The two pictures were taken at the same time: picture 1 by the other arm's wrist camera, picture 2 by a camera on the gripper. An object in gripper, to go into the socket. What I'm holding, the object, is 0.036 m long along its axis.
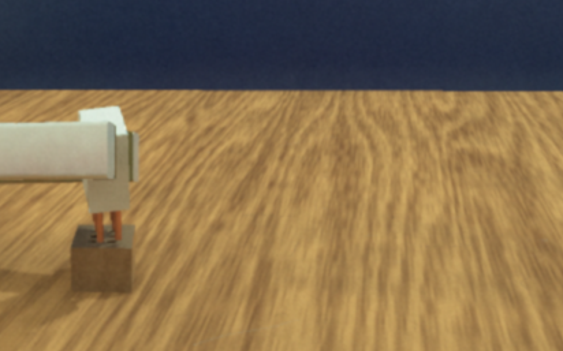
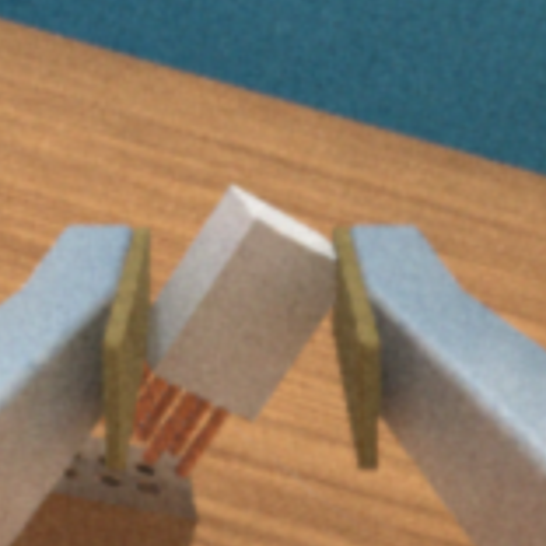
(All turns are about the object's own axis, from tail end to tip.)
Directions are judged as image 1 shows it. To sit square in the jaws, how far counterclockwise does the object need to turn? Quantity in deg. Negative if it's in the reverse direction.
-20
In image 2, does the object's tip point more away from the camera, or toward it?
Away
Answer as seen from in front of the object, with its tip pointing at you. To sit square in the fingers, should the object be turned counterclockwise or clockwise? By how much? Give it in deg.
20° counterclockwise
